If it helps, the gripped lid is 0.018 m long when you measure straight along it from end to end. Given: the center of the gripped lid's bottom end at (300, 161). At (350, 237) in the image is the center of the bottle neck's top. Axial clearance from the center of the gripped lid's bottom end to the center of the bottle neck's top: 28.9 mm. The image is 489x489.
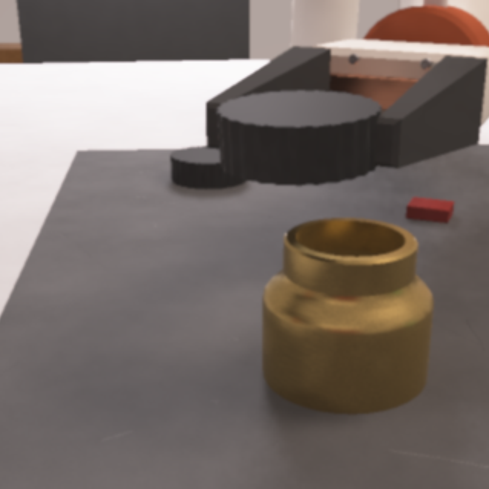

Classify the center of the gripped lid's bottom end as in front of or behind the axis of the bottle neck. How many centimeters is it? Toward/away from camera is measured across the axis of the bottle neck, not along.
0.69 cm in front
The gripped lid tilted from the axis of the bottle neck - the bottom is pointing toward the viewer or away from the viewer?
away
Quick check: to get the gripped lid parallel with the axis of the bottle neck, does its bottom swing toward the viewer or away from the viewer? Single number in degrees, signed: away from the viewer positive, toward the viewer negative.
-3
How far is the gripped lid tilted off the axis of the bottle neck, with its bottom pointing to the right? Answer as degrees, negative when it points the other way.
2
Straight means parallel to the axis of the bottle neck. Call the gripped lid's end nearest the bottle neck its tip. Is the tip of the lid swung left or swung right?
It's swung right.
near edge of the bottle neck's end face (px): (351, 260)
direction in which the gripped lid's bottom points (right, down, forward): [0.01, 0.92, 0.40]
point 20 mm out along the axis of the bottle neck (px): (352, 183)
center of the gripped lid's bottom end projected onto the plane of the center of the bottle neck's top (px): (298, 242)
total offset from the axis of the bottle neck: 1.93 cm
